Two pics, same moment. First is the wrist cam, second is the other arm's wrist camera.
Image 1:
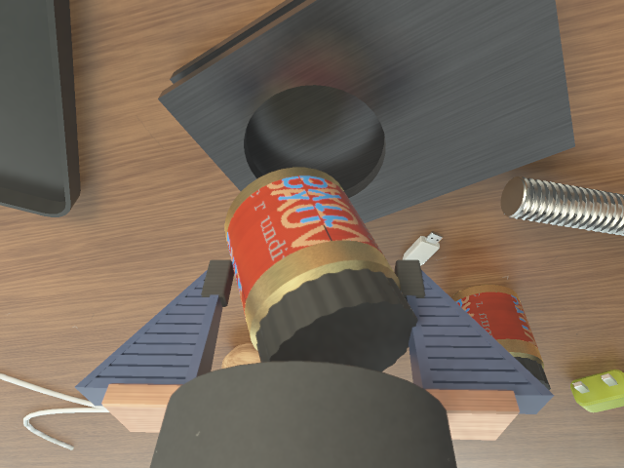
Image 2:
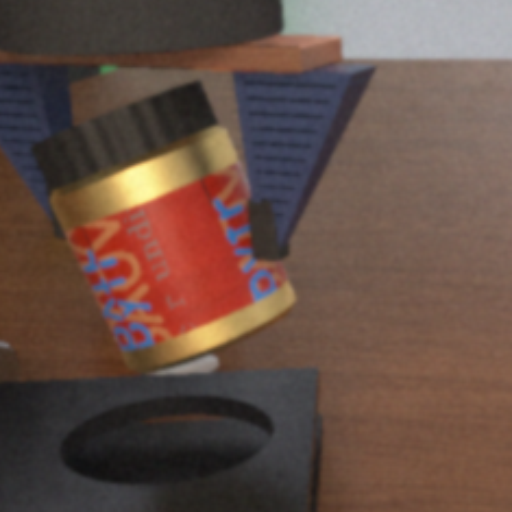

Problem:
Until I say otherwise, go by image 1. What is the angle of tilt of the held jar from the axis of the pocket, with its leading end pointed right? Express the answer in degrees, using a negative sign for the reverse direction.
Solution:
-20
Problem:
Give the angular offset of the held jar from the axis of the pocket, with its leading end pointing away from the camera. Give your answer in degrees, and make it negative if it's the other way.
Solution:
5
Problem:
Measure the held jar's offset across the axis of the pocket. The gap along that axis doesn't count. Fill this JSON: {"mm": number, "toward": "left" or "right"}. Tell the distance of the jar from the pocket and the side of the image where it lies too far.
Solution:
{"mm": 9.0, "toward": "left"}
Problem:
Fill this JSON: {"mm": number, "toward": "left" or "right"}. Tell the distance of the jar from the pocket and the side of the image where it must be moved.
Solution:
{"mm": 9.0, "toward": "right"}
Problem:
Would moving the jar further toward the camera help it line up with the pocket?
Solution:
Yes
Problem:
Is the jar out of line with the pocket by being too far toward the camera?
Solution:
No
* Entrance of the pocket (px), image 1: [314, 152]
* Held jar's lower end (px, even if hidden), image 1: [286, 217]
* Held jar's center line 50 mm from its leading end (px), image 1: [328, 317]
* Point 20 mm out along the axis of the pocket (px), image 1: [312, 182]
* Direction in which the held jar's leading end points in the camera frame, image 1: [-0.31, -0.65, 0.69]
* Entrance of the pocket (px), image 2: [168, 436]
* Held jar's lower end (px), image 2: [215, 338]
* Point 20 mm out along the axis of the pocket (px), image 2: [159, 370]
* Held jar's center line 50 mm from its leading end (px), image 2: [138, 164]
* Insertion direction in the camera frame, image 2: [0.03, 0.90, 0.44]
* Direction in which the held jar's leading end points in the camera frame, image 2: [0.35, 0.88, 0.30]
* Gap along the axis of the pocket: 2.64 cm
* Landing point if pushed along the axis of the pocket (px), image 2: [225, 424]
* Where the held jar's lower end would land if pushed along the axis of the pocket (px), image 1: [291, 176]
